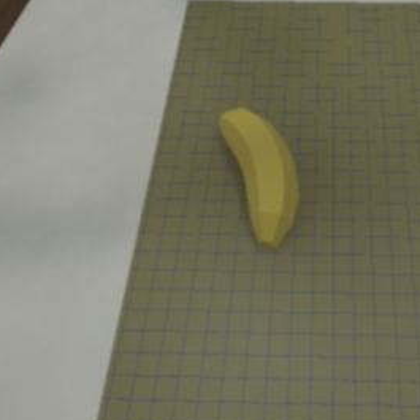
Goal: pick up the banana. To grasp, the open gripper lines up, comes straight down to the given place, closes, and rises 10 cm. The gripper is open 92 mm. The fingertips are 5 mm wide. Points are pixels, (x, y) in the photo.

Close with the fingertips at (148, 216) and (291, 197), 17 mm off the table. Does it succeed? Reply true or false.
false
